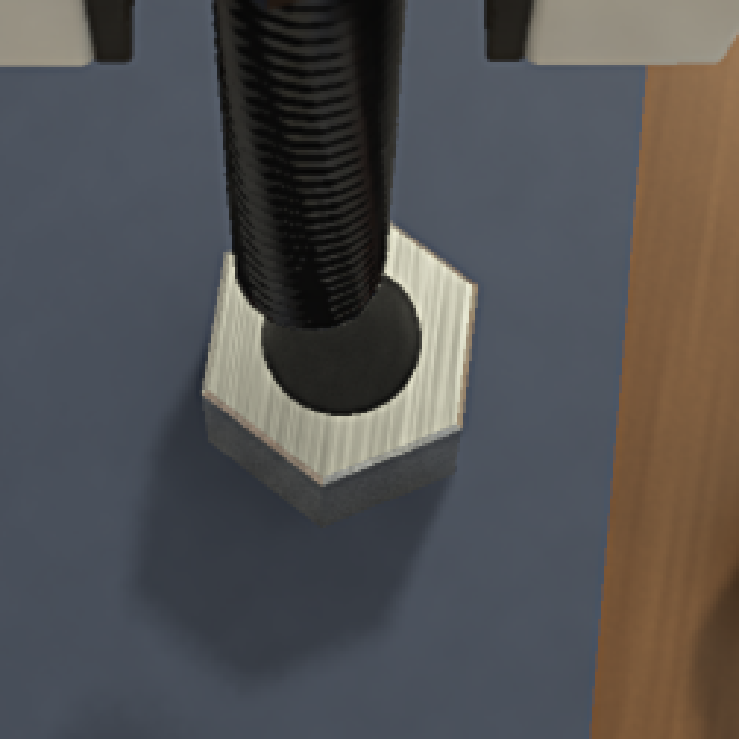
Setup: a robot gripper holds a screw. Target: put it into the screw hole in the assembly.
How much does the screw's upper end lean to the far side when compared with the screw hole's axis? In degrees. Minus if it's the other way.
0
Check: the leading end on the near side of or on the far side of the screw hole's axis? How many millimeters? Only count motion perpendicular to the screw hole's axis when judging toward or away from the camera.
0 mm
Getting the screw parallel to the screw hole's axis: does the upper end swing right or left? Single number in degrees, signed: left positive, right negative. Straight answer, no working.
0
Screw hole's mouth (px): (341, 337)
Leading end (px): (310, 261)
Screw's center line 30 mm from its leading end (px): (309, 75)
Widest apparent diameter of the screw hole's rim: 161 px
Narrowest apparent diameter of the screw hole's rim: 154 px
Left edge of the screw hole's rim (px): (261, 336)
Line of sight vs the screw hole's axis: 18 degrees
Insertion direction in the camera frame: [0.01, 0.45, 0.89]
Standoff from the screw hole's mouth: 17 mm
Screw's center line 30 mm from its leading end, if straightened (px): (309, 75)
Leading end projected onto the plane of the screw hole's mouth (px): (310, 341)
